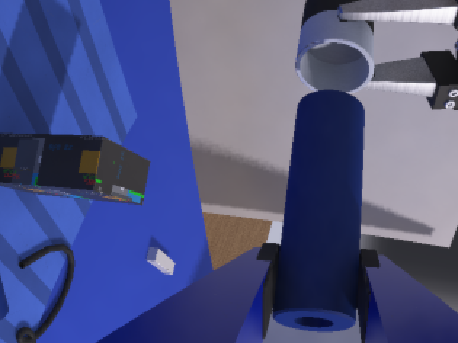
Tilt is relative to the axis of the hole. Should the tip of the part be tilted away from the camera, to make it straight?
Yes
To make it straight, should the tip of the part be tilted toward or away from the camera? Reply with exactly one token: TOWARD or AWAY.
AWAY
